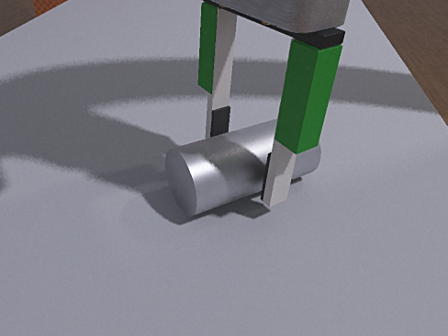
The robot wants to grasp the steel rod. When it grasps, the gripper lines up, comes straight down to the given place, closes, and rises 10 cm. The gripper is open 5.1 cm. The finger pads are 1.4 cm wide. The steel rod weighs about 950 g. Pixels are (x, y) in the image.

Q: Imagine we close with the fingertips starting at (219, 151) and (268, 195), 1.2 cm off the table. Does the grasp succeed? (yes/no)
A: yes
